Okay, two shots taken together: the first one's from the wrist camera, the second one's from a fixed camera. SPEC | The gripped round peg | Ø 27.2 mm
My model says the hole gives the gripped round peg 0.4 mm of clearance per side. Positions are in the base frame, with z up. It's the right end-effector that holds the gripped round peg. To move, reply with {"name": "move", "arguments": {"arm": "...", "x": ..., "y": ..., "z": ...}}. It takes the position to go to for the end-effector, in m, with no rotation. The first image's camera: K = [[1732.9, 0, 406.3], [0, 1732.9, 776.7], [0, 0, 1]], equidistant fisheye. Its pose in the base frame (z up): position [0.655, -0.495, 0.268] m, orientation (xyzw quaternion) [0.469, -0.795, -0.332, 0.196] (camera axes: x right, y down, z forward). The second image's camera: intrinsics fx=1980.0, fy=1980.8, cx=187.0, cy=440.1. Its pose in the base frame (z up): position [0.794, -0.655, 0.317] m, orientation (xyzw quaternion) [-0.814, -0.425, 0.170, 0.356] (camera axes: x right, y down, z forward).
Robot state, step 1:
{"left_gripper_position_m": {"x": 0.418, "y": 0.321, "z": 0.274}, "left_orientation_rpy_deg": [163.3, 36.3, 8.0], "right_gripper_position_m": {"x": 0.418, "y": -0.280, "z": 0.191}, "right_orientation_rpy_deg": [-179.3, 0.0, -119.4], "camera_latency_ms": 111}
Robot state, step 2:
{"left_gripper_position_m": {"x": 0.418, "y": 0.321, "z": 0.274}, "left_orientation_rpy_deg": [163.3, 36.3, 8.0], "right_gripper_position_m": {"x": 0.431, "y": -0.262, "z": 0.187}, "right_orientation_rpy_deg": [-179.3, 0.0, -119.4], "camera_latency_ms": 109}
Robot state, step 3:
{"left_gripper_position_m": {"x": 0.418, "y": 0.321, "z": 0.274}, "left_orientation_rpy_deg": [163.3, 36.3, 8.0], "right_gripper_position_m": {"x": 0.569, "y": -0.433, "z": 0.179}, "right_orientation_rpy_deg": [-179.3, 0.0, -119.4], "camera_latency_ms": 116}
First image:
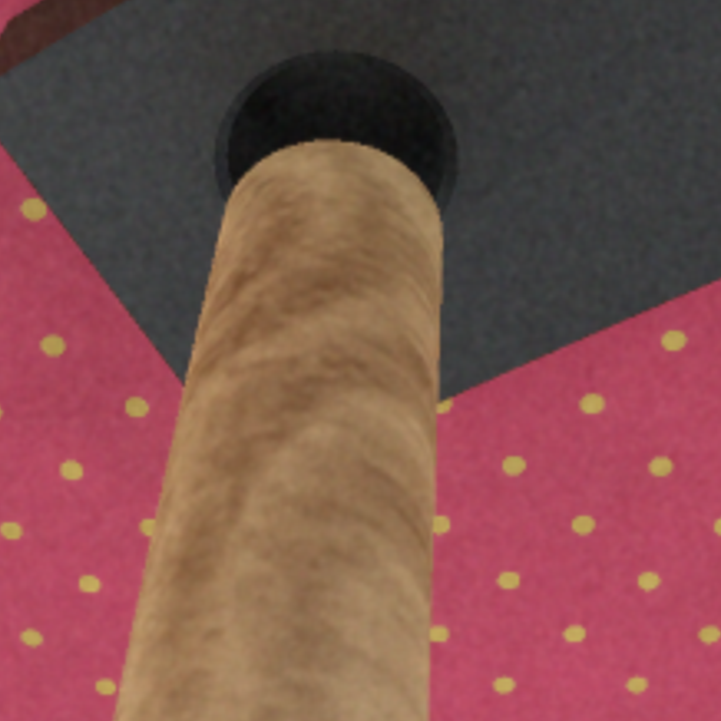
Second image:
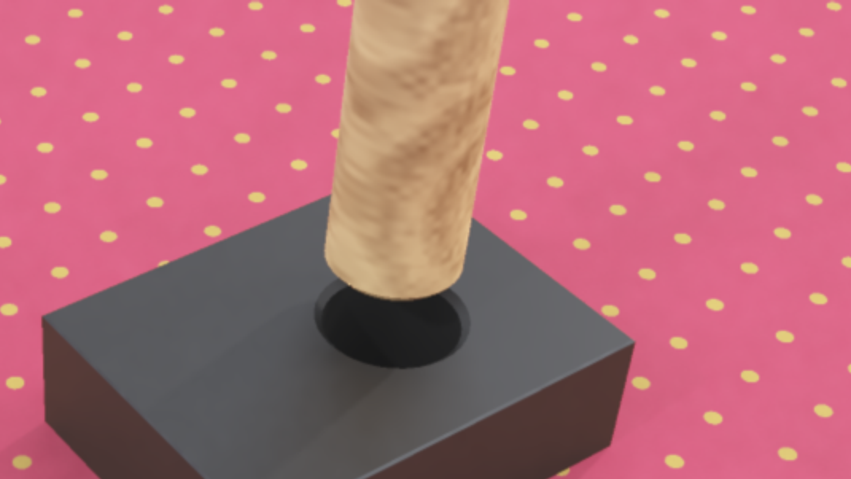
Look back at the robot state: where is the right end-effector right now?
{"x": 0.569, "y": -0.433, "z": 0.179}
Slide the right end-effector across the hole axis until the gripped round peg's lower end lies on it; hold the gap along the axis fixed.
{"name": "move", "arguments": {"arm": "right", "x": 0.573, "y": -0.436, "z": 0.179}}
